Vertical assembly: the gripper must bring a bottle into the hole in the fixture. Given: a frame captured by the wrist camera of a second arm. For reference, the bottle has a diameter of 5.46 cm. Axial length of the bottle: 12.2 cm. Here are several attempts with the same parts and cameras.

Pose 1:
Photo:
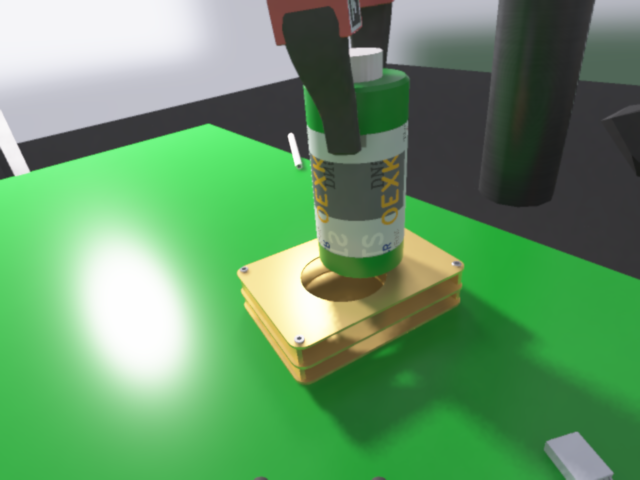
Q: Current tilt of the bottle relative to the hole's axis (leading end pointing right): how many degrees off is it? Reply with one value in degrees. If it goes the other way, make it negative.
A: 0
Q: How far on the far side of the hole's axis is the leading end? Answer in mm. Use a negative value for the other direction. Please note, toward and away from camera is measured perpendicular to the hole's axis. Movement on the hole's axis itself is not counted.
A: 9.6
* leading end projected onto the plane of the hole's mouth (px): (361, 264)

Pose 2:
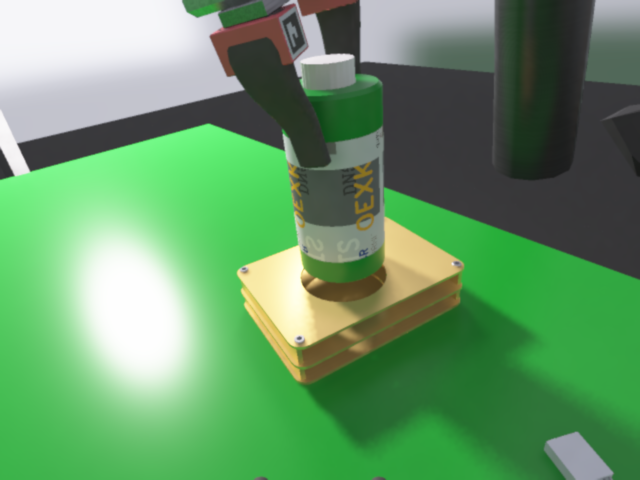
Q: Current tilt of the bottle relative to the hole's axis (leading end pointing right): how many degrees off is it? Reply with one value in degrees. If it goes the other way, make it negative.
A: 1
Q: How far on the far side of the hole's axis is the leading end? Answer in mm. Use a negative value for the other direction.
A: 8.5
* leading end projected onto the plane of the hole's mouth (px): (343, 266)

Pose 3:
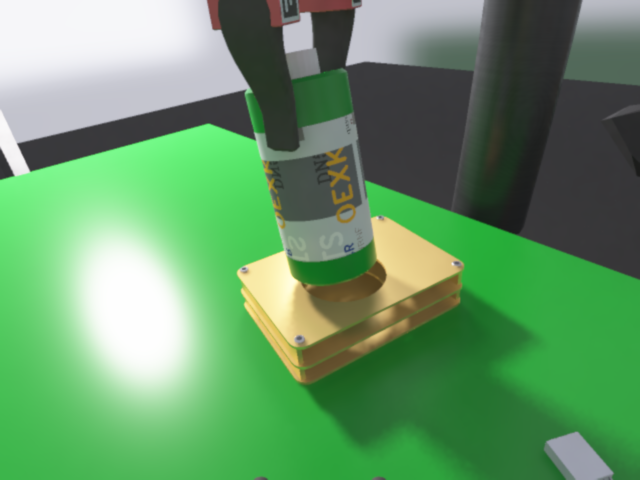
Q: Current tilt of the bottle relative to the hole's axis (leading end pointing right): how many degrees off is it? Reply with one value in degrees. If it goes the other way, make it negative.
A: 7
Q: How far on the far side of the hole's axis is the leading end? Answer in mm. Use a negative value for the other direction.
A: -5.6
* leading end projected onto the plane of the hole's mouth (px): (334, 279)

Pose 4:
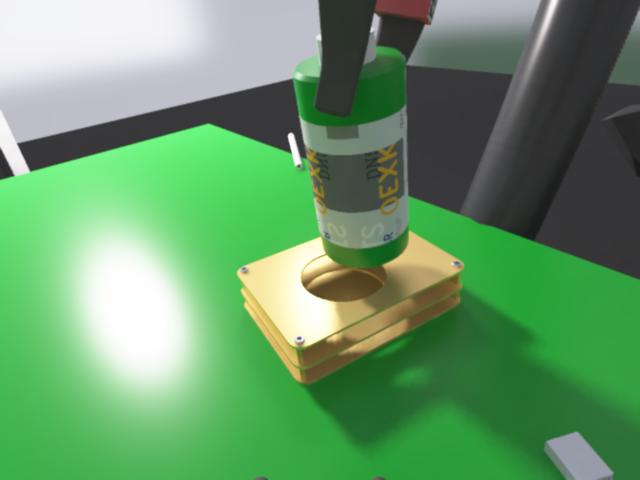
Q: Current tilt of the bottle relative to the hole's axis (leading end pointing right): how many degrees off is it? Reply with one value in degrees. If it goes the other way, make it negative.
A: 3
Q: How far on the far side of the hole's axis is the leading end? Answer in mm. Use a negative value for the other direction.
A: 8.0
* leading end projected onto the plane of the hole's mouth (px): (365, 265)
